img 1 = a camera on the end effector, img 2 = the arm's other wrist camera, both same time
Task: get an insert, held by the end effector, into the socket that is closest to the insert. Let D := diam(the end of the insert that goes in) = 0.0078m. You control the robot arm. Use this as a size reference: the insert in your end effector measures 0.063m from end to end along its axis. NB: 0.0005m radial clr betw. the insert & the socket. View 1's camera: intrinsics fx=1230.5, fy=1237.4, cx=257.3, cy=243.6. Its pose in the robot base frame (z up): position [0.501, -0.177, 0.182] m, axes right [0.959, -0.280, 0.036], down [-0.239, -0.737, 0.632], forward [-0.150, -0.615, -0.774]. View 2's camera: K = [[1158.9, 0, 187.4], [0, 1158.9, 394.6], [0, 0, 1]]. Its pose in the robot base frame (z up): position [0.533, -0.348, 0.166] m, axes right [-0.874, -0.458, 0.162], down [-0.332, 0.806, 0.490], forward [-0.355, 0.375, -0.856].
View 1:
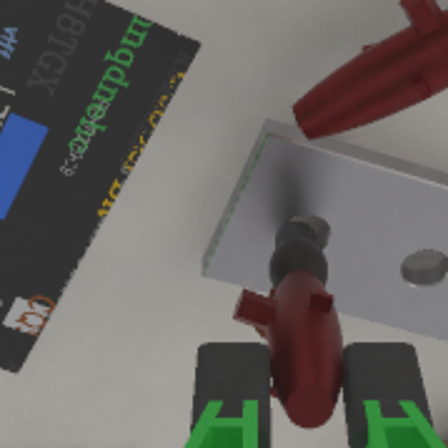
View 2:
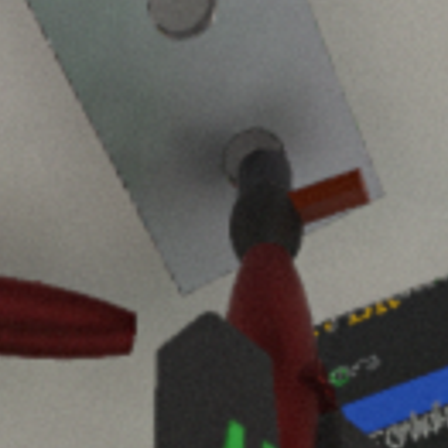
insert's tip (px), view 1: x=296, y=240
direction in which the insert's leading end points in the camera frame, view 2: [0.03, -0.69, 0.72]
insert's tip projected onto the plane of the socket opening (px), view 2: x=262, y=167
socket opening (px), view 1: x=305, y=235
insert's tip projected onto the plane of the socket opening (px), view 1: x=295, y=236
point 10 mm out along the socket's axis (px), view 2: x=268, y=183
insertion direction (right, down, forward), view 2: [-0.16, -0.49, 0.86]
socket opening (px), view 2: x=253, y=160
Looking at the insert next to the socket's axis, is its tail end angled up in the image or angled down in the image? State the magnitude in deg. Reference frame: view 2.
14° down
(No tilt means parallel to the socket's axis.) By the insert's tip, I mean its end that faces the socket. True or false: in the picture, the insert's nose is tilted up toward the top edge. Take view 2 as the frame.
True
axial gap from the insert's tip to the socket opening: 1.3 mm
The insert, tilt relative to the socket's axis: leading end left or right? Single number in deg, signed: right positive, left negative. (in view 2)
11
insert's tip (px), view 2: x=264, y=170
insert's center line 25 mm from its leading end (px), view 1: x=300, y=295
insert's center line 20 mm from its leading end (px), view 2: x=266, y=254
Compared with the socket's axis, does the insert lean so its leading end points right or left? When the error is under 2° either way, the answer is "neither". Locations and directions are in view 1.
neither
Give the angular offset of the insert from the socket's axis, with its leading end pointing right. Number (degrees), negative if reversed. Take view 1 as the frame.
0
